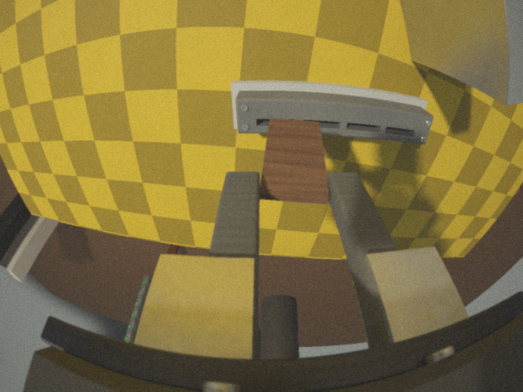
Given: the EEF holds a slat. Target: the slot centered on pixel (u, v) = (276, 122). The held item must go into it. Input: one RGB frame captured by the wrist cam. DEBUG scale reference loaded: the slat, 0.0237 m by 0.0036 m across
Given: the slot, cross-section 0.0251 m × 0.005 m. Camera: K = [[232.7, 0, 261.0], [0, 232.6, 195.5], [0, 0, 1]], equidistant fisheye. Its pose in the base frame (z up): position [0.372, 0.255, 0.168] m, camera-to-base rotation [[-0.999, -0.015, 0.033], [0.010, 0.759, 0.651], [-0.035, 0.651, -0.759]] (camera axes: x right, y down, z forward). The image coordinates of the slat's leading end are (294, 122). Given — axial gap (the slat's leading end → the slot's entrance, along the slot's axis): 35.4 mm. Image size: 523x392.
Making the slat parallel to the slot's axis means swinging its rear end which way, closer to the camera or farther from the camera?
Closer
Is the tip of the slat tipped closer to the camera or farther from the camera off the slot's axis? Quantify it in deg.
Closer, 11 degrees
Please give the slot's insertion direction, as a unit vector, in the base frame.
[0.00, 0.00, -1.00]
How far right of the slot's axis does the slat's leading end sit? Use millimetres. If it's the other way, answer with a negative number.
10.0
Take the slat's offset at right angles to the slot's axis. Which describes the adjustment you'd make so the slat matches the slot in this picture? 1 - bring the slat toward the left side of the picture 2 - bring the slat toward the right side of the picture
1
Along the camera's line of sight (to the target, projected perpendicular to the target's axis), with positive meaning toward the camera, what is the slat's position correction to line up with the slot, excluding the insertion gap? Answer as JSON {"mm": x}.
{"mm": -13.4}
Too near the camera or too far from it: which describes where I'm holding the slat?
Too near the camera.
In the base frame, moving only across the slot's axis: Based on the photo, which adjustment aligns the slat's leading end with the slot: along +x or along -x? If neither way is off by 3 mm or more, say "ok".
+x
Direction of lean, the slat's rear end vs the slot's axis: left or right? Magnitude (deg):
Left, 6 degrees
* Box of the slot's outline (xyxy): [256, 118, 295, 126]
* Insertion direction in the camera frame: [0.03, -0.65, 0.76]
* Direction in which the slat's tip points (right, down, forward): [0.10, -0.78, 0.61]
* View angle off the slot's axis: 23 degrees
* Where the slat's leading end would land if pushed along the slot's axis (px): (289, 101)
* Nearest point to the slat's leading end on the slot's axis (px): (277, 149)
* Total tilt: 12 degrees
